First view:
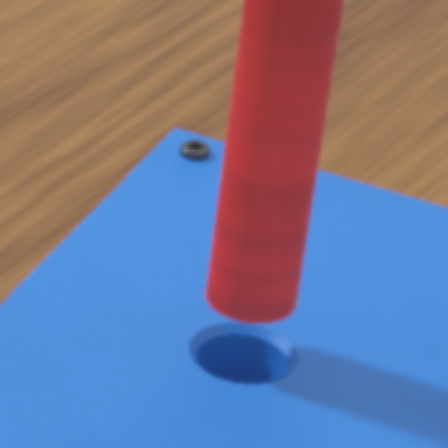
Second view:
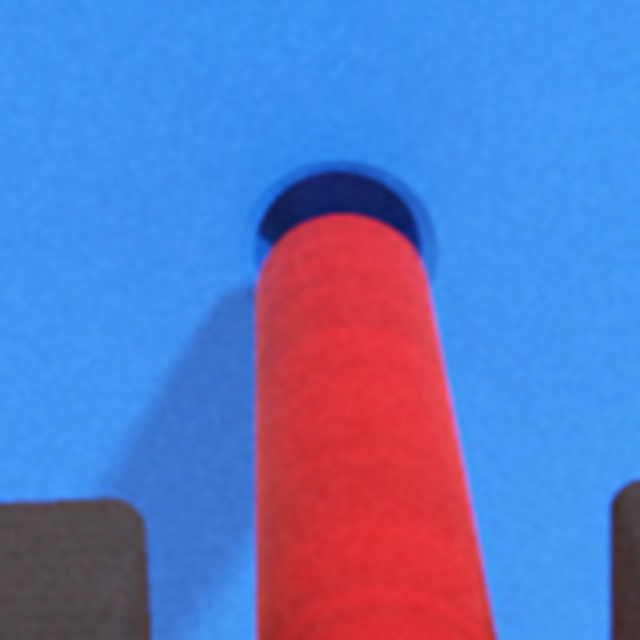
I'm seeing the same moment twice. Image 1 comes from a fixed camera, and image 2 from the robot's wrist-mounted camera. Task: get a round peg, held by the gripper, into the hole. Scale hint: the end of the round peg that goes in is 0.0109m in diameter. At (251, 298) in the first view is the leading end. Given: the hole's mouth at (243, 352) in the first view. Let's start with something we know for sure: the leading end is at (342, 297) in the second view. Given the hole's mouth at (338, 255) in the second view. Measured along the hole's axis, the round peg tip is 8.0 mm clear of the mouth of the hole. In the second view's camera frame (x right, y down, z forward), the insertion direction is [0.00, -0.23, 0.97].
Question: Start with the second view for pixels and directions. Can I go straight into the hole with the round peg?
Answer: Yes. It's lined up and straight, so push it straight in.
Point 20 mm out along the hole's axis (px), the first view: (263, 213)
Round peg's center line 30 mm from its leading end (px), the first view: (282, 79)
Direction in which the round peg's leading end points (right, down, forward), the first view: [0.00, 0.82, 0.57]
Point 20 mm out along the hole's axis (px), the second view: (349, 369)
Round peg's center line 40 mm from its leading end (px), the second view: (370, 593)
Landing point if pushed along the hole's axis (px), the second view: (338, 255)
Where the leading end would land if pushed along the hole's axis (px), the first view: (243, 352)
